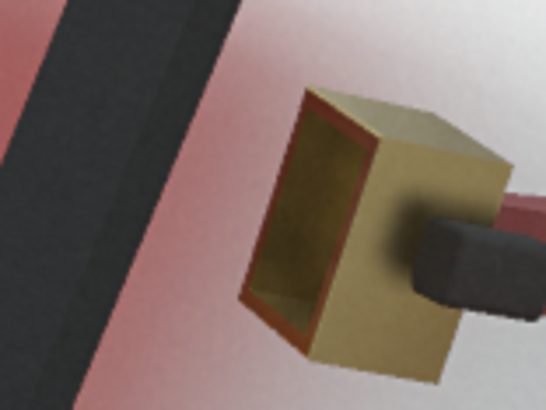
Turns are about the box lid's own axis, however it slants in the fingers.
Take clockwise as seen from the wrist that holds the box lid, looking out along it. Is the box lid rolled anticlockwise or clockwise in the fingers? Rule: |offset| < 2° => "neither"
anticlockwise
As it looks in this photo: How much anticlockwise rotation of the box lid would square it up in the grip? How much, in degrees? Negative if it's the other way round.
5
